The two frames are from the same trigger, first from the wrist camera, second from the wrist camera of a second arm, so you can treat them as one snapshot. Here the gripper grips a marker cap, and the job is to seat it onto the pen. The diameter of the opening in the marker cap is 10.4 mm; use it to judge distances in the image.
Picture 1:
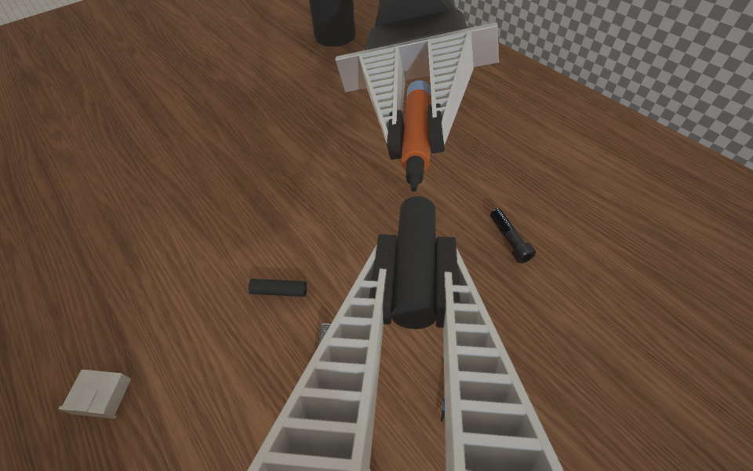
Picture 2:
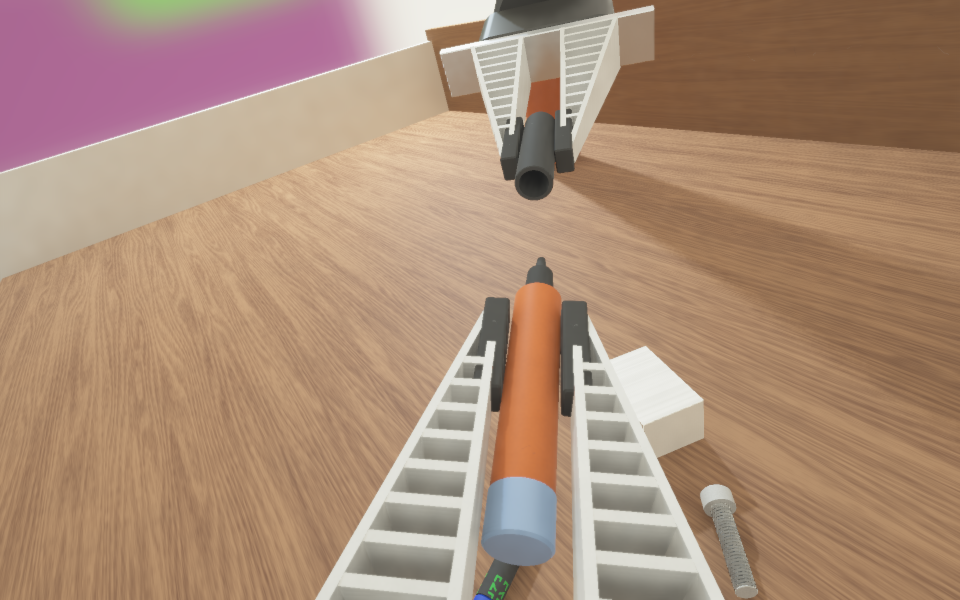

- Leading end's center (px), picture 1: x=417, y=209
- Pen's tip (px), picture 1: x=413, y=189
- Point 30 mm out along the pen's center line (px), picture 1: x=411, y=238
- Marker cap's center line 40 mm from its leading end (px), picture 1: x=414, y=295
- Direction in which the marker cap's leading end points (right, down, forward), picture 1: [0.10, -0.71, 0.69]
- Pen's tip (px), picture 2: x=541, y=260
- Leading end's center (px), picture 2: x=533, y=183
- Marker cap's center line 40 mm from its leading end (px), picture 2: x=539, y=135
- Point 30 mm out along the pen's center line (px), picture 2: x=545, y=211
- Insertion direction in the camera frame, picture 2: [-0.14, 0.65, -0.75]
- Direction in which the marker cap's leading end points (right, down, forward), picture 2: [-0.14, 0.65, -0.75]
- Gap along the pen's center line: 27.2 mm
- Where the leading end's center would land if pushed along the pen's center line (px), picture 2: x=528, y=226
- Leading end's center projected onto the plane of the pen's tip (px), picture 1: x=419, y=165
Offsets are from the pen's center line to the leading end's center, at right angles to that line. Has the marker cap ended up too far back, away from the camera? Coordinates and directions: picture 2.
No
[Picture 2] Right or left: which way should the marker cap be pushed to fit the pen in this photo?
It should be pushed to the right.
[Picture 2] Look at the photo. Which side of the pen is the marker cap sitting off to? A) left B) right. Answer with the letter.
A
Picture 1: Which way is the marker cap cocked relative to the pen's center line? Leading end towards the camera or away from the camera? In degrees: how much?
0 degrees
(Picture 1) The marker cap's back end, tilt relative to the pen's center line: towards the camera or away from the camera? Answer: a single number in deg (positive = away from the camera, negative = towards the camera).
0
